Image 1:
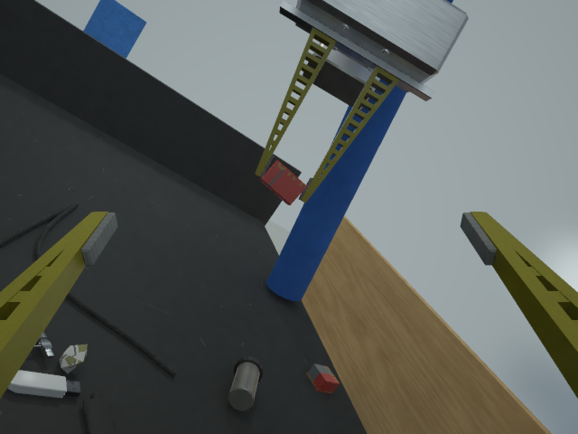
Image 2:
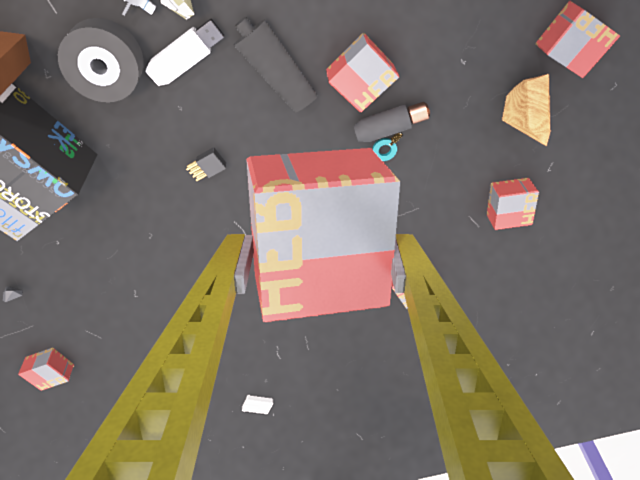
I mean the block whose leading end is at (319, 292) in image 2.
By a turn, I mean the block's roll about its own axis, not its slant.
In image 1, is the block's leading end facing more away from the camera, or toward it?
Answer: toward

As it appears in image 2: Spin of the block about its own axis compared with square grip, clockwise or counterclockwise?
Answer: counterclockwise
